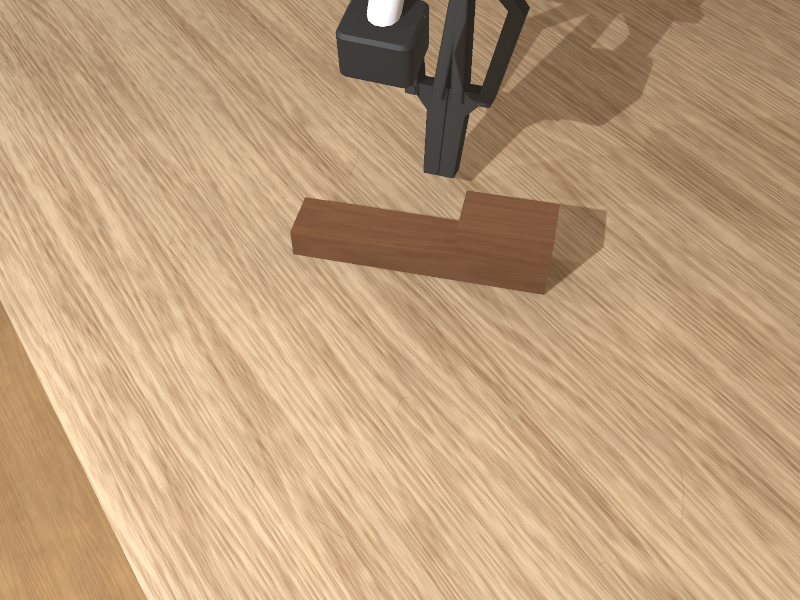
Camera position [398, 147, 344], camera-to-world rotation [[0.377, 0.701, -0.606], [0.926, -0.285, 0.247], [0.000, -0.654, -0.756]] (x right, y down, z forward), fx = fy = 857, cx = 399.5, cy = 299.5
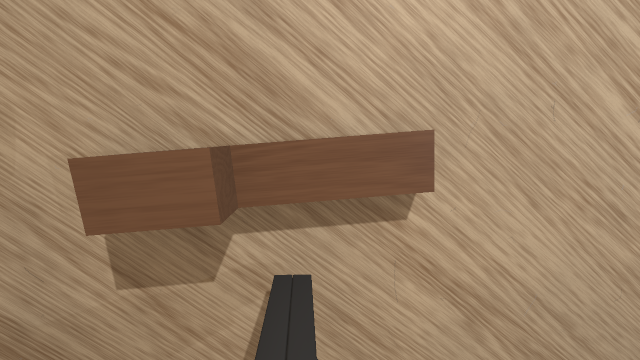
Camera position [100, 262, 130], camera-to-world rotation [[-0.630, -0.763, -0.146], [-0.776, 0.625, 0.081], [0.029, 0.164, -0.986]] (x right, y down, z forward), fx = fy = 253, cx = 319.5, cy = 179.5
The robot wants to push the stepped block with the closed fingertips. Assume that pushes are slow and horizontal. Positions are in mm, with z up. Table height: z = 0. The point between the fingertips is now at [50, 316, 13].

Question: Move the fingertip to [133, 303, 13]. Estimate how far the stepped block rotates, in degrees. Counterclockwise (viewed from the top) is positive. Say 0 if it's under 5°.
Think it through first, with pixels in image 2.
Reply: The push goes from [293, 285] to [194, 140].
In image 2, it goes mostly up.
The center of mass is at [250, 175].
The push's line passes left of the center of mass.
Pushing up, left of the center of mass, turns it clockwise.
Answer: -15
